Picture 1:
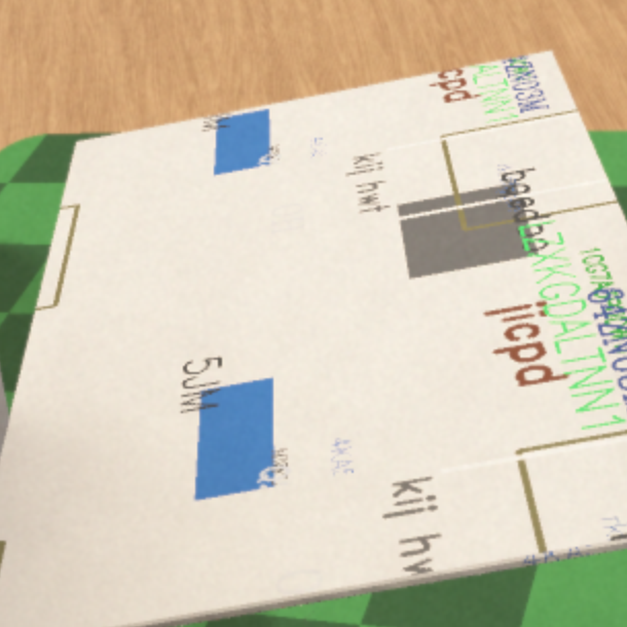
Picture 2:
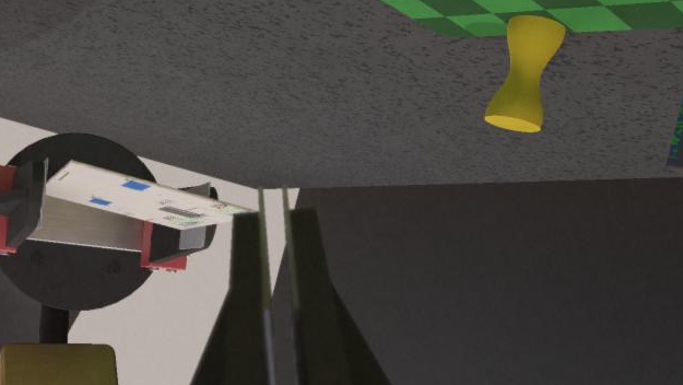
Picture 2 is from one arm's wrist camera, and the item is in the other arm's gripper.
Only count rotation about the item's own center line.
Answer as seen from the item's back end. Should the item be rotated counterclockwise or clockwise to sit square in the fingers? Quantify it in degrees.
Clockwise, 7°

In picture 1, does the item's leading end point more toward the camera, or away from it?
Away

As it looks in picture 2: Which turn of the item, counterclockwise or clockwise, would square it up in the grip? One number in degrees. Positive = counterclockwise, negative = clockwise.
7

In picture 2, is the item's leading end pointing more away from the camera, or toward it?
Toward

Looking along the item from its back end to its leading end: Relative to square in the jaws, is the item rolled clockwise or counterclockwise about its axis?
Counterclockwise

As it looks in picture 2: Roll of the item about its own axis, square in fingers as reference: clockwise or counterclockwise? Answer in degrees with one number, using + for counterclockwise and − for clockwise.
-7
